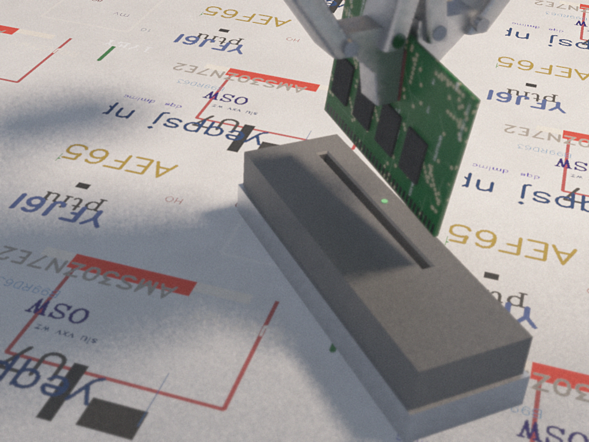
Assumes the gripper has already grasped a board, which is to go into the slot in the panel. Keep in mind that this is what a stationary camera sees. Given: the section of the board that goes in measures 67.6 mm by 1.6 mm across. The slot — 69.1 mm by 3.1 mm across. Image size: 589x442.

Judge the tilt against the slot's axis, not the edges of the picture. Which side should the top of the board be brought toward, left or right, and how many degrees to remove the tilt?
Left, 5°
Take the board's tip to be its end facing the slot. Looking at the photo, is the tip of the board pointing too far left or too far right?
It's pointing too far left.
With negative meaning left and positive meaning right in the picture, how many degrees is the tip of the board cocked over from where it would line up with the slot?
-5°
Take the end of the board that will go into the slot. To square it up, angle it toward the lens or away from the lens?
Toward the lens
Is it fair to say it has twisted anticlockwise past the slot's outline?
Yes
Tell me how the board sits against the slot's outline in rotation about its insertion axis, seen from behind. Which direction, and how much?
Counterclockwise, 2 degrees
